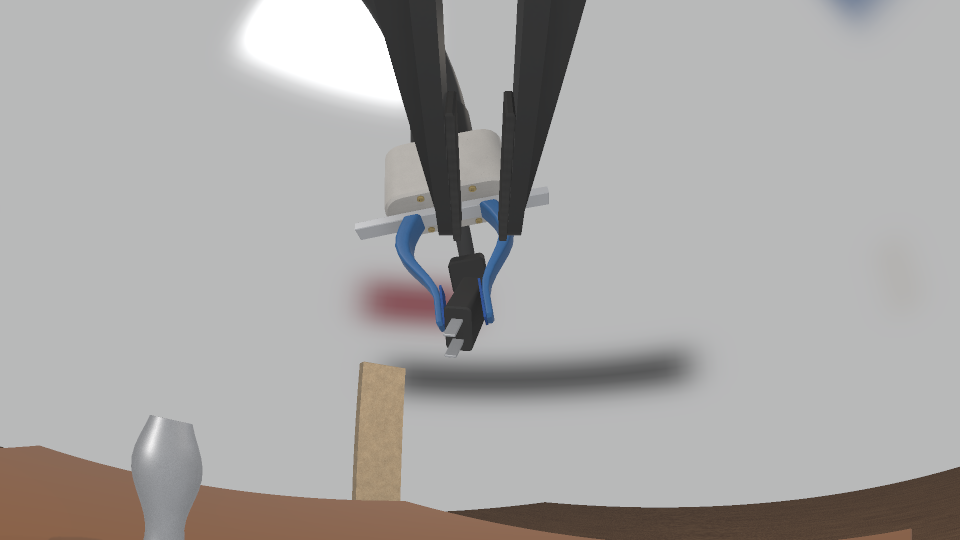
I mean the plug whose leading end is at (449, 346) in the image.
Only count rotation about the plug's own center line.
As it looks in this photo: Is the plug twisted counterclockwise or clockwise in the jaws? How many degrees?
clockwise, 9.2 degrees
